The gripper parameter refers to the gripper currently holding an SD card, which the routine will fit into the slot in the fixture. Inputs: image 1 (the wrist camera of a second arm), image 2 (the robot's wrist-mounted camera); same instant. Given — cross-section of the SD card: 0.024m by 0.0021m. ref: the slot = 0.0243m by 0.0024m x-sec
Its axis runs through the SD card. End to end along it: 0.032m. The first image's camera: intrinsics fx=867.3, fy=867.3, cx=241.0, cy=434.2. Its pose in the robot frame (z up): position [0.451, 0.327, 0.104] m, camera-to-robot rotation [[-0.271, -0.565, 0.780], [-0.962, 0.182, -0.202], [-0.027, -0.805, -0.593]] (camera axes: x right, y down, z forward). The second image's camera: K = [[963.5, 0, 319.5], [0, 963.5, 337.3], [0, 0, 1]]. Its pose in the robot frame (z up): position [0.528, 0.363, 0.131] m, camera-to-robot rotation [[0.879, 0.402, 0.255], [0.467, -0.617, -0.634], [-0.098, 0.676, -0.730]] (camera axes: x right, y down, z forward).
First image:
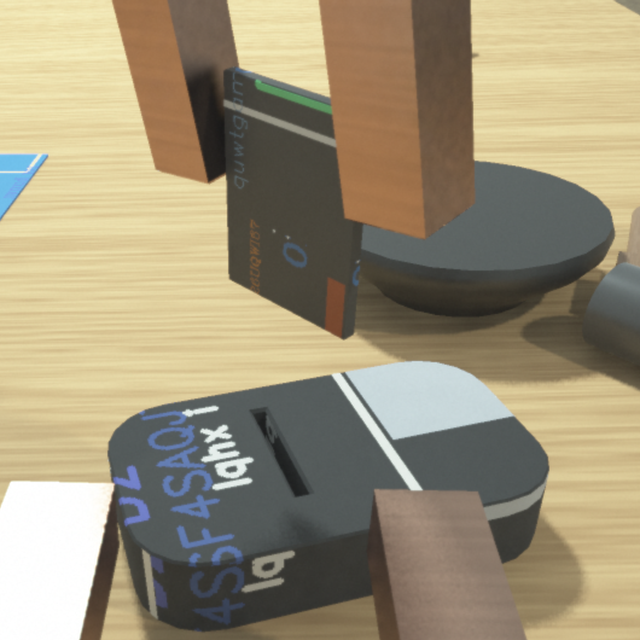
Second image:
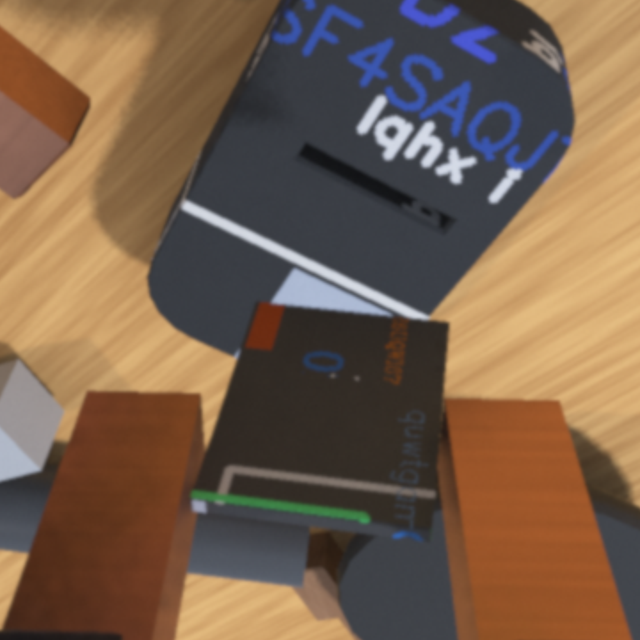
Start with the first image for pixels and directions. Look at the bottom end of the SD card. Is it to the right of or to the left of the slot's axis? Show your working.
Leading end at [288, 306], slot at [279, 448]
Gap along the axis ≈ 27.3 mm
Pushed straight in, it lands at [287, 451]
Its miss has a component of 8.1 px right
Scale that way ≈ 5.93 px/mm
Offset = 8.1 / 5.93 = 1.4 mm
Answer: right
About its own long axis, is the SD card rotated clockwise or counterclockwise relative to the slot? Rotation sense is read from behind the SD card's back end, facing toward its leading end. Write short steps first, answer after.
Across its leading end, its midline runs from [233, 277] to [349, 338]
Matched to the slot, that would run from [264, 268] to [315, 350]
So it's rolled about 28° counterclockwise
Answer: counterclockwise
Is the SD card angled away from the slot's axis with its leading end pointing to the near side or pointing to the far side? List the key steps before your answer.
If it were straight, the SD card would be seen about 62° from end-on
It's seen about 58° from end-on
Its back end leans 62 - 58 = 4° to the near side, so its leading end points to the far side
Answer: far side
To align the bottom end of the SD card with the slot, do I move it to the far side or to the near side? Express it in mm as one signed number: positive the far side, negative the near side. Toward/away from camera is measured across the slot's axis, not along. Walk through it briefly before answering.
The first image: leading end at [288, 306], slot at [279, 448]
The second image: leading end at [351, 316], slot at [375, 189]
Let g be the gap along the axis, d the offset away from the first image's camera, and s the offset to the right in the first image
s ≈ 1.4 mm
In the first image it looks 21.3 mm out along the axis: 0.8 g + 0.61 d = 21.3
In the second image it looks -1.4 mm across the axis (right is positive): 0.73 d - 0.69 s = -1.4
Solving: g = 27.1 mm, d = -0.6 mm
Answer: +0.6
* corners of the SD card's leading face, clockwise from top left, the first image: [228, 280], [238, 275], [353, 335], [344, 341]
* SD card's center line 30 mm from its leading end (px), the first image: [293, 104]
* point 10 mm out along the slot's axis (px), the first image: [279, 400]
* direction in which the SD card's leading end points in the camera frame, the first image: [0.01, 0.76, 0.65]
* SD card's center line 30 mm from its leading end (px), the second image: [312, 505]
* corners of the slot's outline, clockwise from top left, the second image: [304, 144], [452, 220], [442, 231], [297, 157]
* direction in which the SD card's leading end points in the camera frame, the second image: [0.16, -0.64, 0.75]
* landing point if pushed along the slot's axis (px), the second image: [365, 191]
